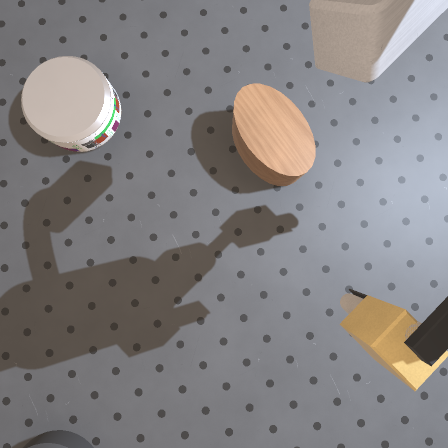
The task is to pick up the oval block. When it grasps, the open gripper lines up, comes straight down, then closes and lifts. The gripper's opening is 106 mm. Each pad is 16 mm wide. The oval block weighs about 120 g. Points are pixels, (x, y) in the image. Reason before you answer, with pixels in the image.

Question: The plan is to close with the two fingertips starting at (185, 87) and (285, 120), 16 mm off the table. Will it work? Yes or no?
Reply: Way in: a finger hits the oval block at (294, 104).
Answer: No
